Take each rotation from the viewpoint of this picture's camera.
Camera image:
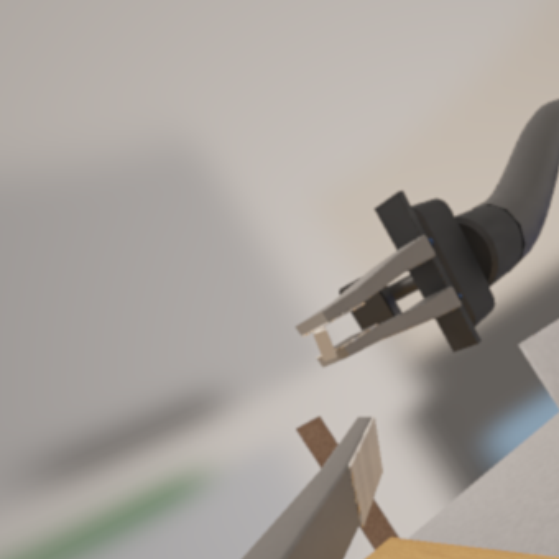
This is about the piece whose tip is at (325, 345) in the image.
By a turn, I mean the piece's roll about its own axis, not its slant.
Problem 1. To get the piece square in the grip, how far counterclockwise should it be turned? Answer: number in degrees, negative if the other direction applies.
11
